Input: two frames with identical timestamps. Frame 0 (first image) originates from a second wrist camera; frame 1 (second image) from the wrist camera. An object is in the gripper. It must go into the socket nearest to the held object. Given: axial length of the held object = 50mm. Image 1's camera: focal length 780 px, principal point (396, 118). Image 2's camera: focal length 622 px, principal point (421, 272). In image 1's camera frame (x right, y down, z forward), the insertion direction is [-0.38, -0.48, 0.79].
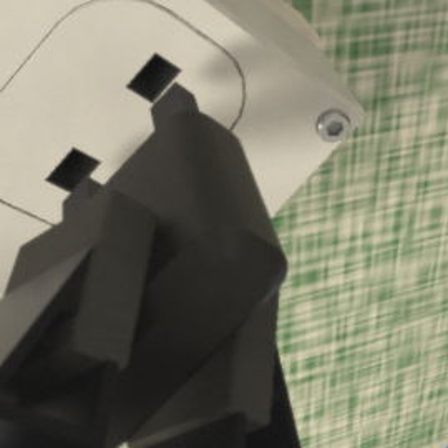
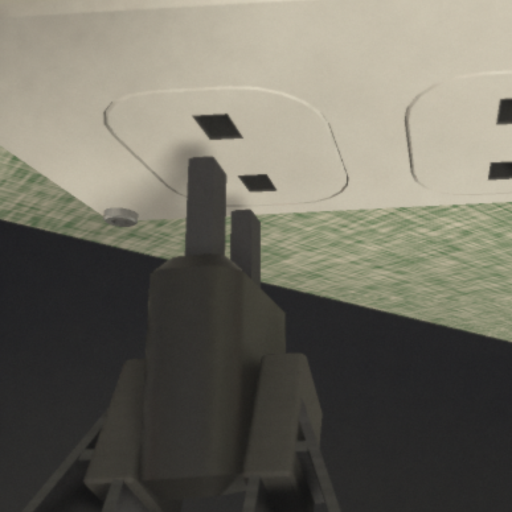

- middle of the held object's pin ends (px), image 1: (127, 146)
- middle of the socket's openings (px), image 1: (113, 125)
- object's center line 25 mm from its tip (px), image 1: (141, 233)
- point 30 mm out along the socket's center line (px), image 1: (131, 227)
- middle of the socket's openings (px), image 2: (240, 158)
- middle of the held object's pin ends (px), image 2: (229, 191)
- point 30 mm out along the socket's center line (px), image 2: (232, 321)
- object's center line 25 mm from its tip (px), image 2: (226, 330)
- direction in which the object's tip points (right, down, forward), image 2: [-0.07, -0.96, 0.28]
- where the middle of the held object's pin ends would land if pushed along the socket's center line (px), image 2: (230, 159)
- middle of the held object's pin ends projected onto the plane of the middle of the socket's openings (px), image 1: (124, 128)

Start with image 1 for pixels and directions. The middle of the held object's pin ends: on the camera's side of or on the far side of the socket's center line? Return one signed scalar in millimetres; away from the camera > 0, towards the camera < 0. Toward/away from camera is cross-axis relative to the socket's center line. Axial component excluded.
1.0

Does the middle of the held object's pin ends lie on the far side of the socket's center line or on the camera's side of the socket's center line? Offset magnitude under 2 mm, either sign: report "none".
none

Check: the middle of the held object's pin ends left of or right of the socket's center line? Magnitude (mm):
1.6 mm right

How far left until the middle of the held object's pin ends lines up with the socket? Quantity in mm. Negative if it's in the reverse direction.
1.6

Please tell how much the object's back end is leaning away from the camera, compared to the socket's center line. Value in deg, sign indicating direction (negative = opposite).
-1

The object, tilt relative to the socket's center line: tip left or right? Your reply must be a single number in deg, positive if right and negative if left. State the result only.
1

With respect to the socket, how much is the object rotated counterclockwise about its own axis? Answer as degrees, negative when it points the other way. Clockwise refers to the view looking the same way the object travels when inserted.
-2
